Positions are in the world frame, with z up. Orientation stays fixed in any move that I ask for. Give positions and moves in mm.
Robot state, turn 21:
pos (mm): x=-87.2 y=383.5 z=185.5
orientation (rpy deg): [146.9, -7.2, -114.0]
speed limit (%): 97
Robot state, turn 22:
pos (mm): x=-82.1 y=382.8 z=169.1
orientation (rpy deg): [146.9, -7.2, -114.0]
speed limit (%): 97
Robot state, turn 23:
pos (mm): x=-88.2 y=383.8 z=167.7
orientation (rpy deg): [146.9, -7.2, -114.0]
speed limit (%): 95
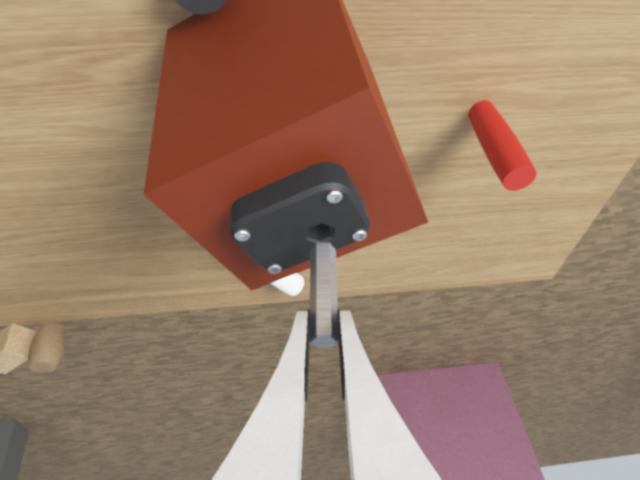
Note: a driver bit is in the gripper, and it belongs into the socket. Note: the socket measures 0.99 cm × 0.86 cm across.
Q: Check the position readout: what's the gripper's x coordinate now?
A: -88.2

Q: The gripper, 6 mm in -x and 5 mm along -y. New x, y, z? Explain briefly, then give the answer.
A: Now at x=-88.2 y=383.8 z=167.7
Move by x=-6.0 y=-5.0 z=0.0
x: -88.2 - 6.0 = -94.2
y: 383.8 - 5.0 = 378.8
z: 167.7 + 0.0 = 167.7
Answer: x=-94.2 y=378.8 z=167.7

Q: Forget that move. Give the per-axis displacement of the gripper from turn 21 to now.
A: x=-1.0 y=0.3 z=-17.8
